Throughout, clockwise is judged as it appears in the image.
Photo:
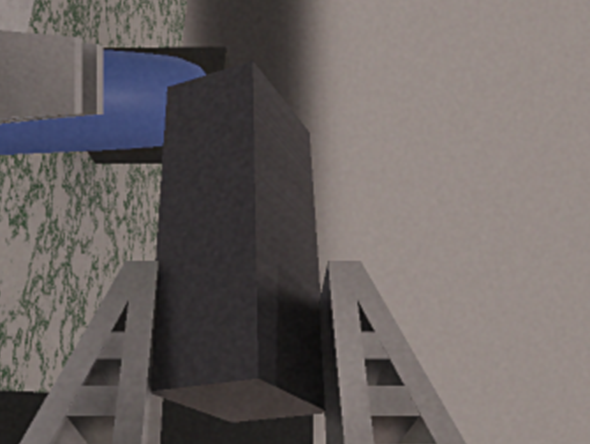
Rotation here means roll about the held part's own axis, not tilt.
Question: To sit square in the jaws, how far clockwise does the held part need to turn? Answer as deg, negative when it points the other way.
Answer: 26
